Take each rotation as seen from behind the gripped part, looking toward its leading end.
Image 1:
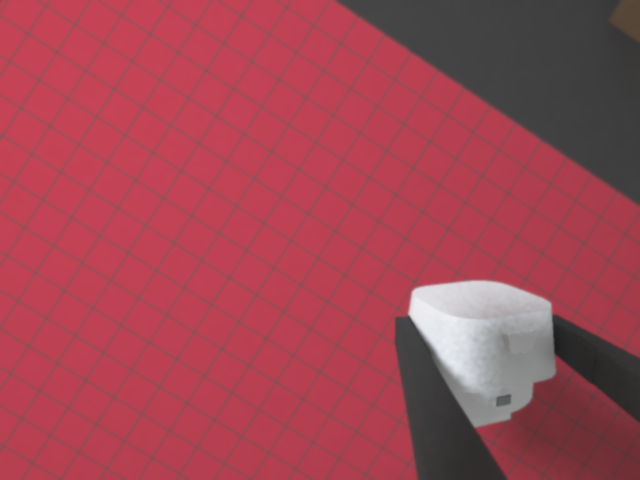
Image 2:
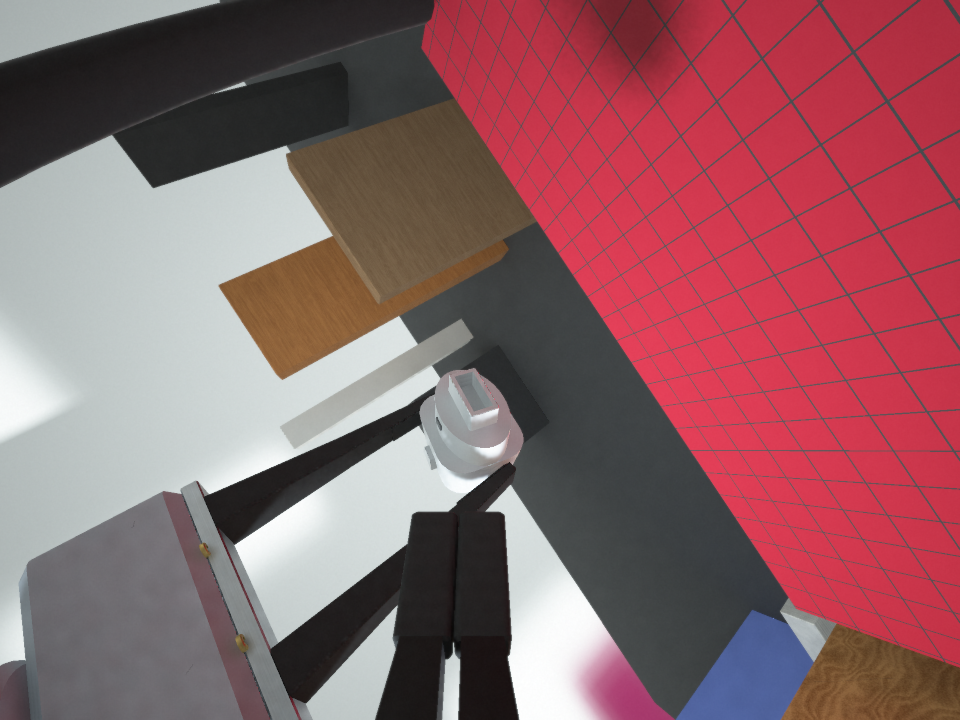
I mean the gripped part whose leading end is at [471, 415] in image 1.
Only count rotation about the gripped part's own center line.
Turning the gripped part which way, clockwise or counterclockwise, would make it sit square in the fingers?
Clockwise

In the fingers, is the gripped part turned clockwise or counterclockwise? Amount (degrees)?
Counterclockwise, 17 deg
